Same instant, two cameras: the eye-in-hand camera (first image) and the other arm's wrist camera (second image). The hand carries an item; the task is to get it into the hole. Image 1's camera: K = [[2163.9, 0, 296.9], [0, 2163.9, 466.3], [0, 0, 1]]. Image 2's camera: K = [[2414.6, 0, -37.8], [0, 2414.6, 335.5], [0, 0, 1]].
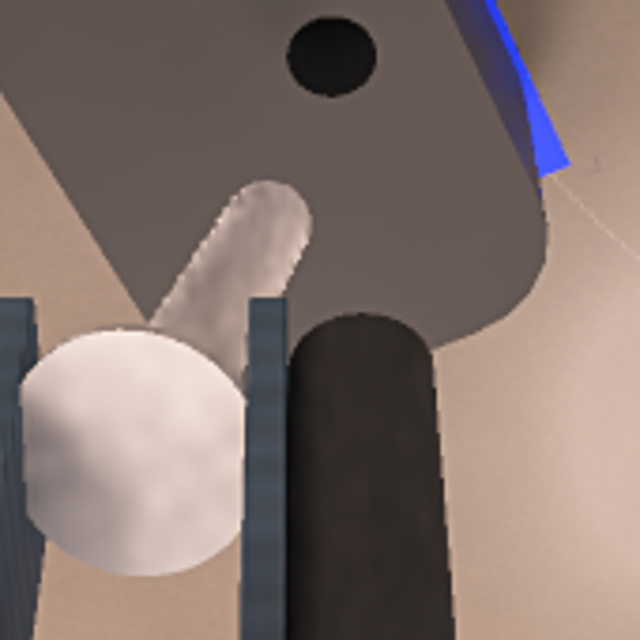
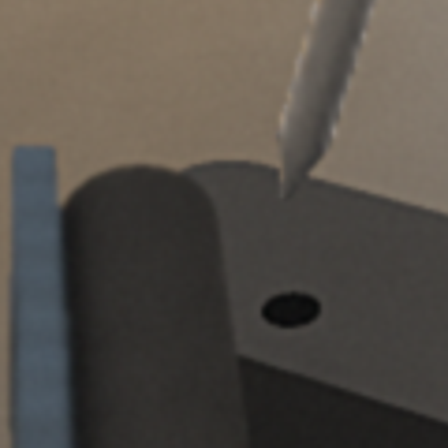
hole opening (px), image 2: (291, 309)
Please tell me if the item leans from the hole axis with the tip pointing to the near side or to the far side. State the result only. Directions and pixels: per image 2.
far side
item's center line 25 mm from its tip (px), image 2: (339, 20)
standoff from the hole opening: 11.0 mm
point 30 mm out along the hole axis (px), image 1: (337, 286)
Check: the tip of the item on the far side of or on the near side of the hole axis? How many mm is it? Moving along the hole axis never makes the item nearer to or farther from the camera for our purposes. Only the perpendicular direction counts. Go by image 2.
far side, 5.7 mm
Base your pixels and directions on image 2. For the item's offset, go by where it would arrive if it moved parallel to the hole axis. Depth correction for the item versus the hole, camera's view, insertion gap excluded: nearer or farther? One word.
nearer
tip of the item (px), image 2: (286, 196)
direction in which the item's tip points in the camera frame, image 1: [0.14, -0.36, 0.92]
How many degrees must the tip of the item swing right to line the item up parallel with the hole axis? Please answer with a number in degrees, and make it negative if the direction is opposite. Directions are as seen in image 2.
+15.4
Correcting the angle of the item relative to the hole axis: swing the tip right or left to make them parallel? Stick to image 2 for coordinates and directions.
right
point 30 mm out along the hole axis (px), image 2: (272, 73)
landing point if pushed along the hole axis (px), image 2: (292, 278)
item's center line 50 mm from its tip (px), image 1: (139, 443)
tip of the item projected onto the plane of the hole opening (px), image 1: (287, 114)
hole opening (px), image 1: (331, 57)
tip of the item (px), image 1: (286, 191)
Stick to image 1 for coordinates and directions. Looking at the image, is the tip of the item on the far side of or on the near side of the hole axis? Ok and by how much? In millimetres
far side, 4.7 mm
